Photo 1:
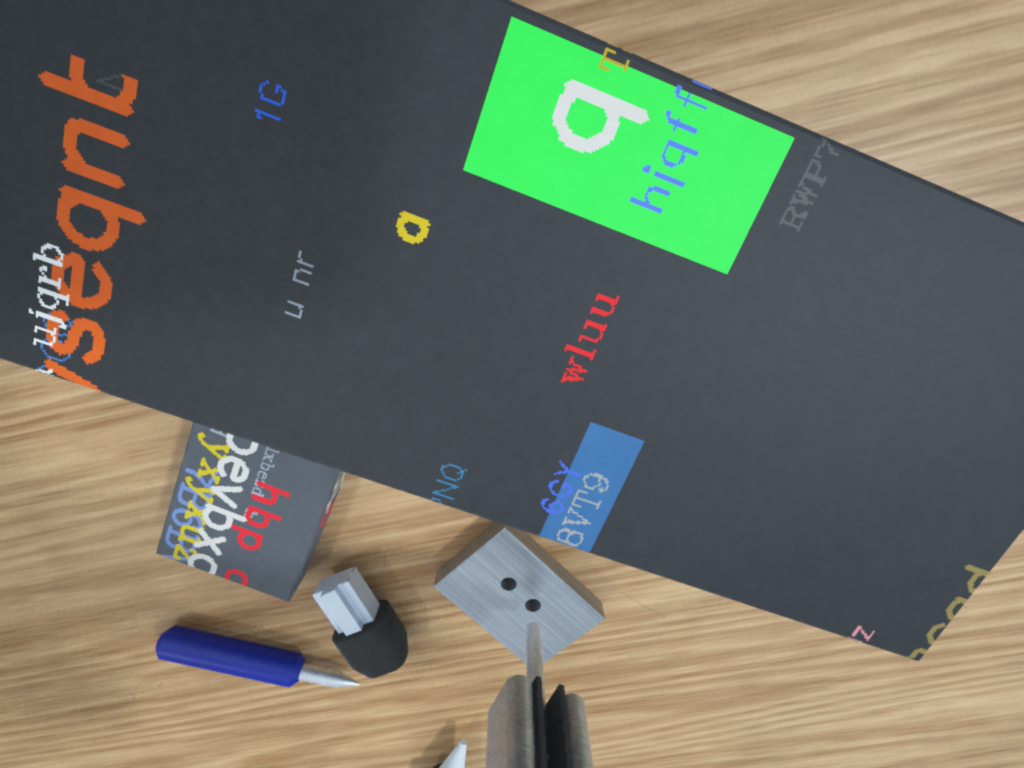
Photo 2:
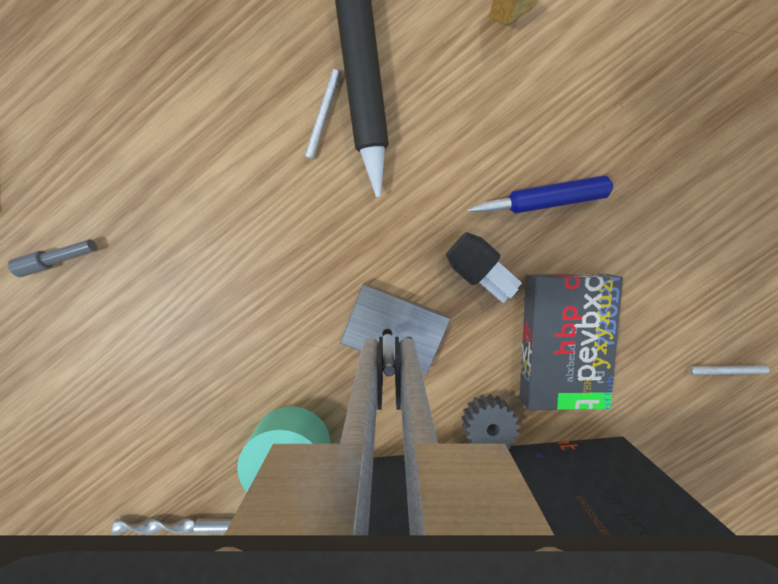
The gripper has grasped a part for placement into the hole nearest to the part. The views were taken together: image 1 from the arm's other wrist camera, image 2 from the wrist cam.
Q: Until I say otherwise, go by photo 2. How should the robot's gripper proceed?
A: It's lined up and straight, so slide it straight in.
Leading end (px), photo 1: [533, 627]
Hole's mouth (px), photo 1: [532, 605]
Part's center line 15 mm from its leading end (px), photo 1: [535, 674]
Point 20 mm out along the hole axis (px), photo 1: [534, 663]
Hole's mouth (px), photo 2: [387, 333]
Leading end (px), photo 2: [387, 338]
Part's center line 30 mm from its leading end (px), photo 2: [389, 363]
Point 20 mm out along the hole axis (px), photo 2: [388, 347]
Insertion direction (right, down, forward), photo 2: [-0.02, -0.17, 0.99]
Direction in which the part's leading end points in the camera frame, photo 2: [-0.02, -0.17, 0.99]
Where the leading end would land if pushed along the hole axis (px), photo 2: [387, 333]
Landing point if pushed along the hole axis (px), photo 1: [532, 605]
